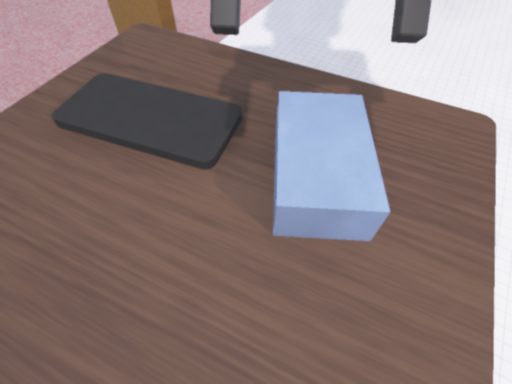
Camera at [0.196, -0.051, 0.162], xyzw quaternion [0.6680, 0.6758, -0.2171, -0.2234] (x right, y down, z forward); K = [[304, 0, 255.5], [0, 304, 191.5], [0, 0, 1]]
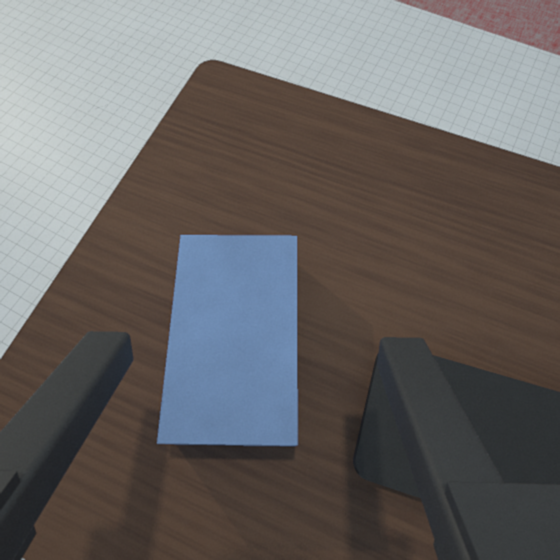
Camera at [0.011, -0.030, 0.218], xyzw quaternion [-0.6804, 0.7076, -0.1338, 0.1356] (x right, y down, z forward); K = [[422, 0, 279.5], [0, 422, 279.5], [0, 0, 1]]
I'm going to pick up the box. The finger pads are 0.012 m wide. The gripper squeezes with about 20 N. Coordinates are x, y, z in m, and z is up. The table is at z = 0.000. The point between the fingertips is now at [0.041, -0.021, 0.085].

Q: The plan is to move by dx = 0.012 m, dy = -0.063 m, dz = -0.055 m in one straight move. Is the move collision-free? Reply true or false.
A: false
